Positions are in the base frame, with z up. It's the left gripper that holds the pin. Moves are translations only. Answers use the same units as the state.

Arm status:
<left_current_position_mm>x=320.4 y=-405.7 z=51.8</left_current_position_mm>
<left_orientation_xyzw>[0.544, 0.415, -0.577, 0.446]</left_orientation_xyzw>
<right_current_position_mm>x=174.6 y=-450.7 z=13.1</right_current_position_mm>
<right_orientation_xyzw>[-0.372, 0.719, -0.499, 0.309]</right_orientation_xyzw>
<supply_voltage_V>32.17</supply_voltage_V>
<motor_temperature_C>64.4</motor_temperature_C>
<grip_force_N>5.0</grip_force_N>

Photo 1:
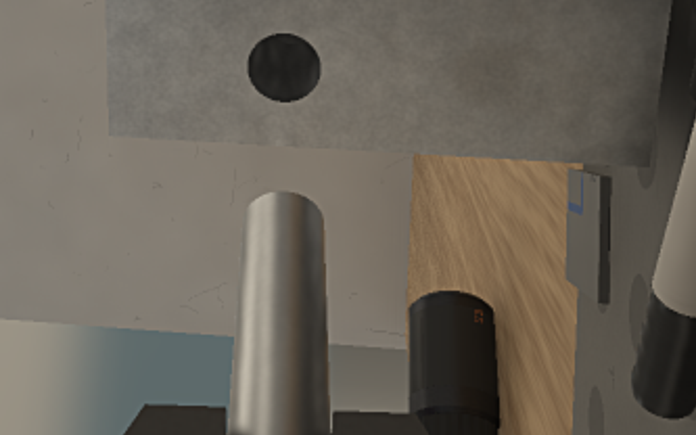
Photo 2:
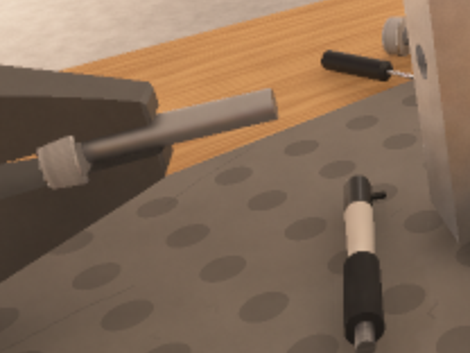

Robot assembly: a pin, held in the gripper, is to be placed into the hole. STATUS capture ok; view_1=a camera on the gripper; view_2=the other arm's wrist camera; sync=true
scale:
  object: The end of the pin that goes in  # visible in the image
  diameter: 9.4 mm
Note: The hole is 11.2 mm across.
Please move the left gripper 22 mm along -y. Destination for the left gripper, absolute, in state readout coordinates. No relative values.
x=320.4 y=-427.7 z=51.8
